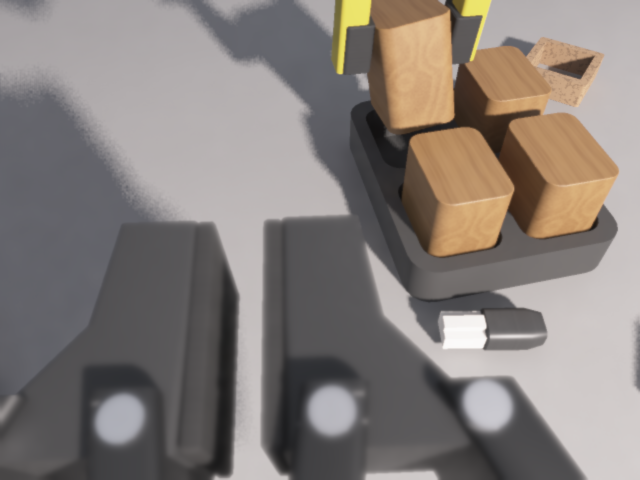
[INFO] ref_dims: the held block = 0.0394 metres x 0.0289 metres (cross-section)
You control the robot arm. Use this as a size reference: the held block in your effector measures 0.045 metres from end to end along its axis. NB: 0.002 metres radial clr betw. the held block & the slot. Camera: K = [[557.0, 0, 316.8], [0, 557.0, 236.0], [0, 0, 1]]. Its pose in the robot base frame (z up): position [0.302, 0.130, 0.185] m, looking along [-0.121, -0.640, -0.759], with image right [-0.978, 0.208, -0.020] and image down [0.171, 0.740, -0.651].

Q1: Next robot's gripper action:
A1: Tilt the held block's rear end 12° to the right and 8° nearer to the camera, pivoting on its leading end. Then slide it straight in.
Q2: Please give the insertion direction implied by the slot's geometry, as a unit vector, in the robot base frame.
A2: [0.00, 0.00, -1.00]
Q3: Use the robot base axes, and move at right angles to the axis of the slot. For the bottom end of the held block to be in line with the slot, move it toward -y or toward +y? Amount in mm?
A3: +y, 1 mm
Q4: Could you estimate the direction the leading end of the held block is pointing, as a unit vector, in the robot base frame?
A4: [-0.13, 0.20, -0.97]
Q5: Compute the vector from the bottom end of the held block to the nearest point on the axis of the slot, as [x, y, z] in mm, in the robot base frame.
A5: [0.1, 1.4, 0.0]
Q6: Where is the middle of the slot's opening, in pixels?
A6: (408, 134)
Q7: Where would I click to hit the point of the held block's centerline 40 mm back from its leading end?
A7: (402, 19)
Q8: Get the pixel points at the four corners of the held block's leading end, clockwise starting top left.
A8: (368, 99), (426, 83), (458, 119), (392, 137)
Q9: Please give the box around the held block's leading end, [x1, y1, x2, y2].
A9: [368, 83, 458, 137]
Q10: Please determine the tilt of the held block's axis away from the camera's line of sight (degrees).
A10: 62°
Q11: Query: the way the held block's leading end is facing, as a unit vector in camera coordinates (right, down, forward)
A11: [0.19, 0.76, 0.63]
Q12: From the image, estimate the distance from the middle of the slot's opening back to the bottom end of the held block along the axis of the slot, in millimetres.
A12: 13 mm
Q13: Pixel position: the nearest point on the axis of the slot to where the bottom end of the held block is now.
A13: (411, 110)
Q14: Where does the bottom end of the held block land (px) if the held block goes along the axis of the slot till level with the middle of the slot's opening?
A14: (407, 132)
